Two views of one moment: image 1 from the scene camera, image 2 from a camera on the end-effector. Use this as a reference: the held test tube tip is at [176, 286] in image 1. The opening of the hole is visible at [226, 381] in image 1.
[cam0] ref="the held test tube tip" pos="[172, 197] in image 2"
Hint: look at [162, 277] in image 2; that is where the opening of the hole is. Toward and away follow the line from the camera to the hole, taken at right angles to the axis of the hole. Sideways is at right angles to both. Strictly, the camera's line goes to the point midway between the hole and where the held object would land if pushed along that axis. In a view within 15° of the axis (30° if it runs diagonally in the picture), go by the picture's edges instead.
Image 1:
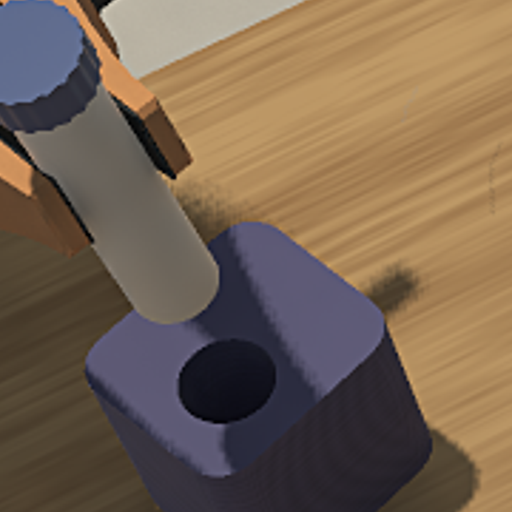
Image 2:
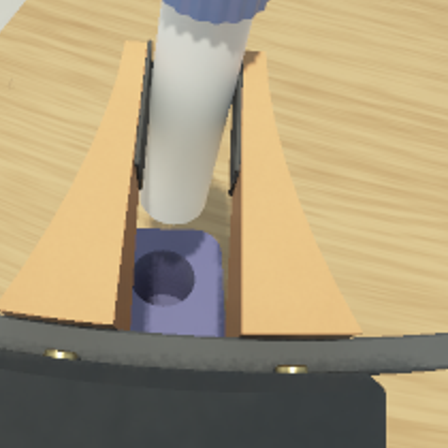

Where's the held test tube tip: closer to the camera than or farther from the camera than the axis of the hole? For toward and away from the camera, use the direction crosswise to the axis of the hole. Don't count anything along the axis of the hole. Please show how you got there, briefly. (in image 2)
Image 2: lower end at [172, 197], hole at [162, 277]
Image 1: lower end at [176, 286], hole at [226, 381]
Let g be the gap along the axis, d the offset away from image 2's camera, and s the offset to the right in image 2
s ≈ 2.1 mm
In image 2 it looks 19.7 mm out along the axis: 0.42 g + 0.91 d - 0.01 s = 19.7
In image 1 it looks 18.7 mm out along the axis: 0.57 g - 0.77 d - 0.3 s = 18.7
Solving: g = 38.9 mm, d = 3.7 mm
=> farther
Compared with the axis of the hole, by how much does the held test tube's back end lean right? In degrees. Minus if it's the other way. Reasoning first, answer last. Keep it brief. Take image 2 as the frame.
Lower end at [172, 197]
50 mm back along its center line: [198, 55]
If it were straight, that would be at [178, 52]
The difference has a component of 20.6 px right
At about 5.39 px/mm, that's 20.6 / 5.39 = 3.8 mm
Its back end leans asin(3.8 / 50) = 4° that way, so its lower end points left
=> +4
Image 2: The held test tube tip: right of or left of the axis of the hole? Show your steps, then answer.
Lower end at [172, 197], hole at [162, 277]
Gap along the axis ≈ 38.8 mm
Pushed straight in, it lands at [170, 267]
Its miss has a component of 7.3 px right
Scale that way ≈ 3.47 px/mm
Offset = 7.3 / 3.47 = 2.1 mm
=> right
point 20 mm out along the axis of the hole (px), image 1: [199, 324]
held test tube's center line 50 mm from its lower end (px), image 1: [77, 137]
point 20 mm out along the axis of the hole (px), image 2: [162, 246]
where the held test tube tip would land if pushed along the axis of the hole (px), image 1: [231, 398]
